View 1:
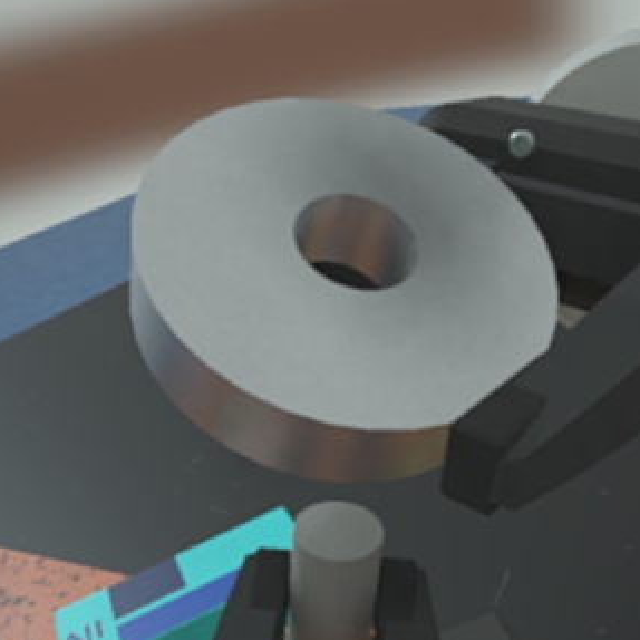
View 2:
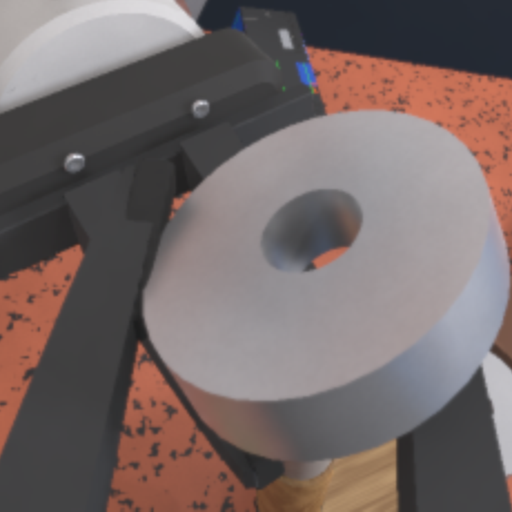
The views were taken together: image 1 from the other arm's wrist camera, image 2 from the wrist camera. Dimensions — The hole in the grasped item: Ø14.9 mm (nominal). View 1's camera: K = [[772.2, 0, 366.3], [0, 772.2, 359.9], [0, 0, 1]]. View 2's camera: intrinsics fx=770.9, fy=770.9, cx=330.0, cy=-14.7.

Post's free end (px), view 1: [338, 529]
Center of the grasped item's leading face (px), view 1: [333, 305]
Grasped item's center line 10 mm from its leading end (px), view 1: [352, 253]
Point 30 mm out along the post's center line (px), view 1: [353, 353]
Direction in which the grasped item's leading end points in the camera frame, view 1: [-0.25, 0.56, 0.79]
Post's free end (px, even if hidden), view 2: [310, 399]
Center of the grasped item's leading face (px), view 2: [339, 287]
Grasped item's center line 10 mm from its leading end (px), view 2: [316, 239]
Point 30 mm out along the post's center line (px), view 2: [324, 331]
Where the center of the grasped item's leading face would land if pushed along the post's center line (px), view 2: [318, 379]
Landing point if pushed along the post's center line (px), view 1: [317, 537]
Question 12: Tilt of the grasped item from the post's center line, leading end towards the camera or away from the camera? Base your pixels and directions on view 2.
Towards
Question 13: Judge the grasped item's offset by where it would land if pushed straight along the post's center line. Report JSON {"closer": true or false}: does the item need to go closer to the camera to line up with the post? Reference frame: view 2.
{"closer": true}
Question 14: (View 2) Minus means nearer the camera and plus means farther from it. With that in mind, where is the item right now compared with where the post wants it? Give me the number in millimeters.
+3.6 mm
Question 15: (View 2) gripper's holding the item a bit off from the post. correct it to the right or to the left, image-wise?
to the left
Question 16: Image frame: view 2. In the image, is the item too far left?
No
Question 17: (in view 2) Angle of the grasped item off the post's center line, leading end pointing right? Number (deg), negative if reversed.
+27
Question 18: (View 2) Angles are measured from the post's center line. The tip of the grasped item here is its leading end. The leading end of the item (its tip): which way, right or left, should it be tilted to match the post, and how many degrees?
Left, 27°
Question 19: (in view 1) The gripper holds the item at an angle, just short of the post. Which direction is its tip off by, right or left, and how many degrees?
Left, 11 degrees
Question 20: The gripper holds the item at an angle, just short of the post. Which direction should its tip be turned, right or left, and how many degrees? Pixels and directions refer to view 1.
Right, 11 degrees
